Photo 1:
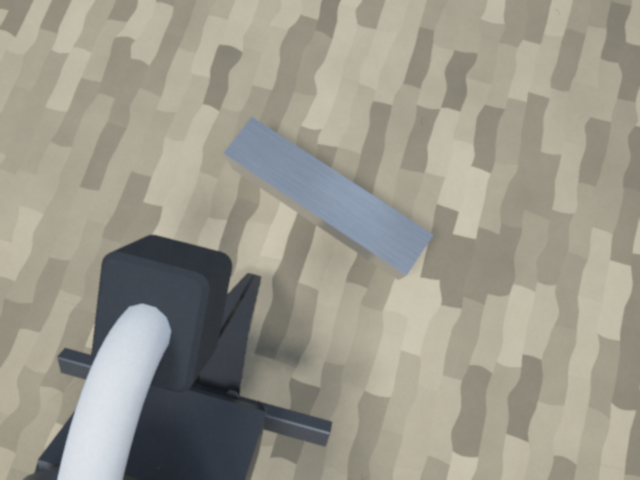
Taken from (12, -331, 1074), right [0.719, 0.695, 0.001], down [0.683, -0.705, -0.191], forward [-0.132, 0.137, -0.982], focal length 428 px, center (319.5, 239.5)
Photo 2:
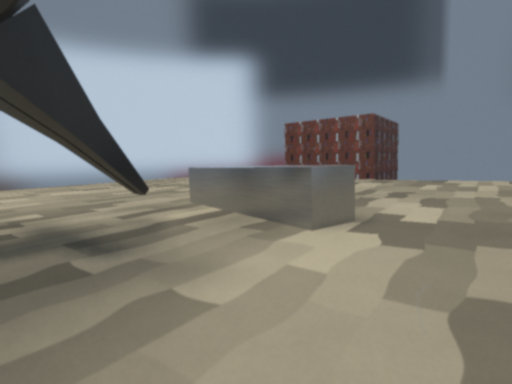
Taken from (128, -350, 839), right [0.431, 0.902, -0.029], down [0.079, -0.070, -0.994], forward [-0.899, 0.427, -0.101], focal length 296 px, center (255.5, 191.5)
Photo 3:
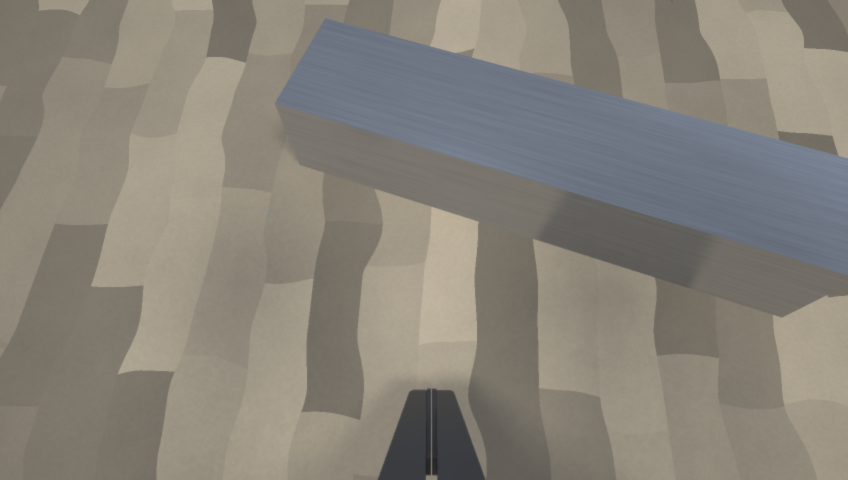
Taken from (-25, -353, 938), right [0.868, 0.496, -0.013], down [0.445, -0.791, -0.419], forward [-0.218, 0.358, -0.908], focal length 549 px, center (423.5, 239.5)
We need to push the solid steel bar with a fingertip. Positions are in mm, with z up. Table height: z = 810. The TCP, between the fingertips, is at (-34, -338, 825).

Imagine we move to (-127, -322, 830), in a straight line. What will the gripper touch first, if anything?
Nothing

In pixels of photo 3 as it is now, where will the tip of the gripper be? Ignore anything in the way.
(124, 137)

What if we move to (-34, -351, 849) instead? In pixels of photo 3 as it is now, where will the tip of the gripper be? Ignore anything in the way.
(387, 451)
